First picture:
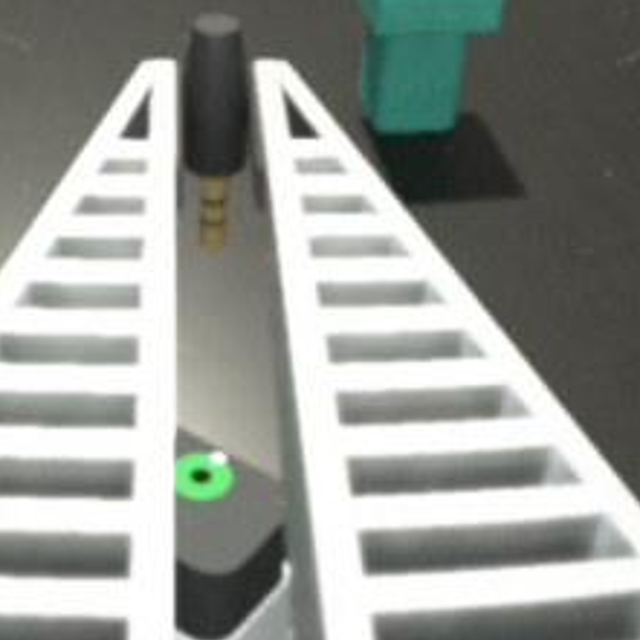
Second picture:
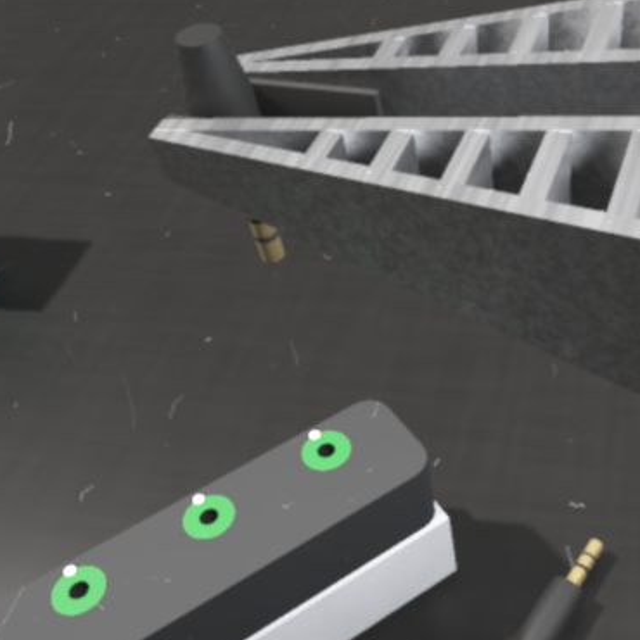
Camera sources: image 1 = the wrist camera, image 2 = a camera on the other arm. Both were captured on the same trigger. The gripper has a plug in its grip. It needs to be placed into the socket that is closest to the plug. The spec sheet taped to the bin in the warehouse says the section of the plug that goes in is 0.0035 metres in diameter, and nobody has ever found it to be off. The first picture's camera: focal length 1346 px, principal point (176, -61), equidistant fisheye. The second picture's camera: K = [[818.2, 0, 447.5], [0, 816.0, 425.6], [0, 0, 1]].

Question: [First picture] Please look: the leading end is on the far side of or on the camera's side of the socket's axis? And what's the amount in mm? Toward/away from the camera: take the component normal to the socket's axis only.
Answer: Camera's side, 2.3 mm
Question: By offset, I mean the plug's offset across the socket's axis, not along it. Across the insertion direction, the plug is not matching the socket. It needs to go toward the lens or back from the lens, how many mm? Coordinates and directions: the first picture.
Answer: Back from the lens, 2.3 mm.
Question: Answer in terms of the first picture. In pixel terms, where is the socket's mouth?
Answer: (200, 476)
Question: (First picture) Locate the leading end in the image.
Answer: (212, 244)
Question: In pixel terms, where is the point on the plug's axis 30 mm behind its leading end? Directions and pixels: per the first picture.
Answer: (216, 55)
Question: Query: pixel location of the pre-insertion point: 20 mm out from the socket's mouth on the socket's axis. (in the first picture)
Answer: (207, 388)
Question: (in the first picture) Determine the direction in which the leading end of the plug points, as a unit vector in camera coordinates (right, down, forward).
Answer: [0.00, 0.91, 0.41]
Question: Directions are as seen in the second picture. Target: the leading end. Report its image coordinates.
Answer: (274, 257)
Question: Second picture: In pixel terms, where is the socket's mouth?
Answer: (326, 450)
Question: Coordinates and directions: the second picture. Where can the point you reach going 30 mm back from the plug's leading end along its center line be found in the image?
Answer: (210, 70)
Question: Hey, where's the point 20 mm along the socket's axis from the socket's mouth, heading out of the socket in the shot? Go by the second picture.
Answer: (304, 383)
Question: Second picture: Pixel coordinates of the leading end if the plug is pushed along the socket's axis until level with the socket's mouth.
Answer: (334, 455)
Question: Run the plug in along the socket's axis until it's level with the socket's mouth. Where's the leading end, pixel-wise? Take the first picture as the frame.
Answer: (196, 486)
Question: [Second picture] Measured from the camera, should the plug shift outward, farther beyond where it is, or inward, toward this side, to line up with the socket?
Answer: Outward
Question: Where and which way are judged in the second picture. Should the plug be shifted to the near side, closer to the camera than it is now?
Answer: No
